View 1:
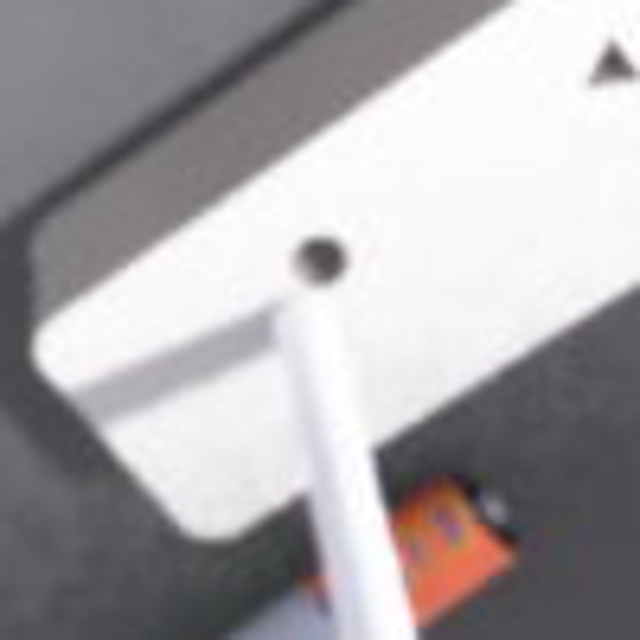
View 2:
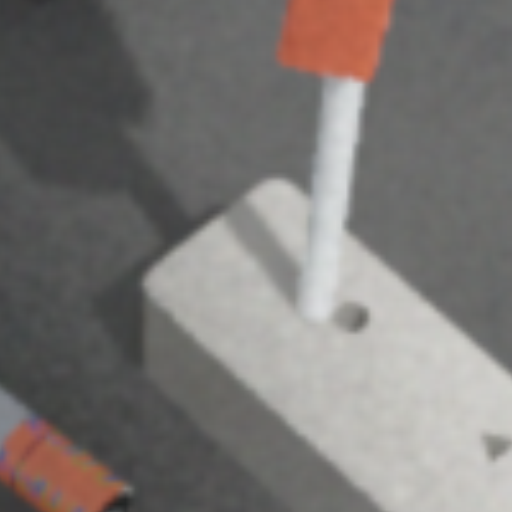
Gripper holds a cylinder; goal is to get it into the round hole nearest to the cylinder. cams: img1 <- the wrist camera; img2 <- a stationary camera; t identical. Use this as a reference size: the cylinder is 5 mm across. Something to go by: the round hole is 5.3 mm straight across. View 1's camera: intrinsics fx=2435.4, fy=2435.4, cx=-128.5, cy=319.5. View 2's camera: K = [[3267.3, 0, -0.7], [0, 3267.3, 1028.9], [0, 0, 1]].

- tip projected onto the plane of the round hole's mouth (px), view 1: (301, 315)
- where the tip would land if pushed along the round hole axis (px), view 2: (314, 311)
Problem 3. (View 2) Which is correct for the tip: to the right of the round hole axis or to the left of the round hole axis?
left
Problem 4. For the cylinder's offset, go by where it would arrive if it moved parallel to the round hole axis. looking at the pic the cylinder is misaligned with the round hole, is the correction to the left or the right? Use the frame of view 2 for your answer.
to the right
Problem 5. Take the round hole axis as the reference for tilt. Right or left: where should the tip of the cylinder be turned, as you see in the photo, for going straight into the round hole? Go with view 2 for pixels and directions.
right
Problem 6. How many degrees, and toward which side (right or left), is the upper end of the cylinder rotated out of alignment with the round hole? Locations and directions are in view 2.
2° to the right
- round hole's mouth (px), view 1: (319, 262)
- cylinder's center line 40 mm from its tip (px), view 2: (337, 131)
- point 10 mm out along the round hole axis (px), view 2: (355, 275)
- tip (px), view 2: (314, 306)
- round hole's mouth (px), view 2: (351, 316)
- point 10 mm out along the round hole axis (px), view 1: (332, 315)
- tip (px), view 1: (302, 321)
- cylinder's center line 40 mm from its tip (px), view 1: (358, 563)
